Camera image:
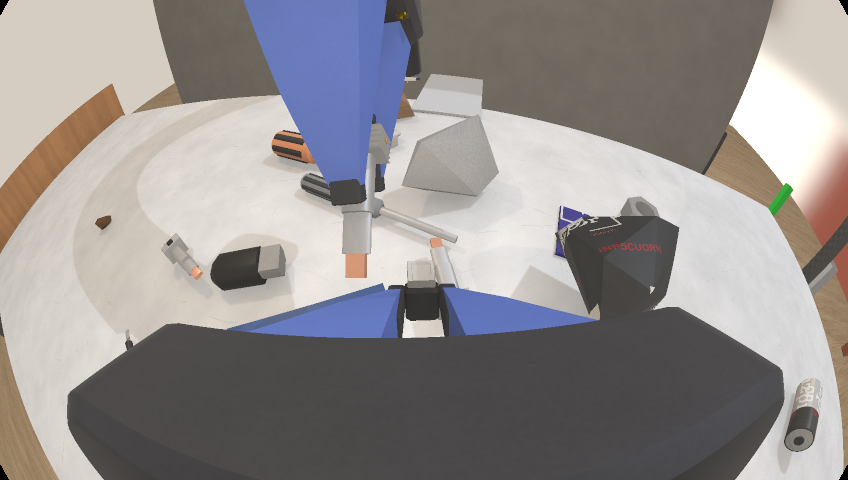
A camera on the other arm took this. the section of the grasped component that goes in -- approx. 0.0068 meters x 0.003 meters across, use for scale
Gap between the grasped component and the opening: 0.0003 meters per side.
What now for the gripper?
Swing the grasped component's back end 4° to the left and 23° toward the viewer, pivoting on its tip. Roll it 7° anticlockwise, as seen from its back end. Shift the grasped component 23.2 mm to the right and 20.1 mm away from the viewer. Then slide it straight in.

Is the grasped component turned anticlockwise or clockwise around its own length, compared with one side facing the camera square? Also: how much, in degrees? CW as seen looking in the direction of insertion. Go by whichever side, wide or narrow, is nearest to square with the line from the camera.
19° clockwise

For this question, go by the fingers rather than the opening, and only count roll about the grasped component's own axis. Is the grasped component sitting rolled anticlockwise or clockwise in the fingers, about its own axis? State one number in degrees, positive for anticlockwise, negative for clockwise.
0
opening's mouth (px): [420, 263]
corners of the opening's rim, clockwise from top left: [411, 262], [430, 261], [430, 265], [411, 265]
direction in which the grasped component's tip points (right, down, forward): [0.00, 0.99, -0.12]
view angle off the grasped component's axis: 90°
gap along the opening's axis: 4.3 mm
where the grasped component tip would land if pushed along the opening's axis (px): [357, 290]
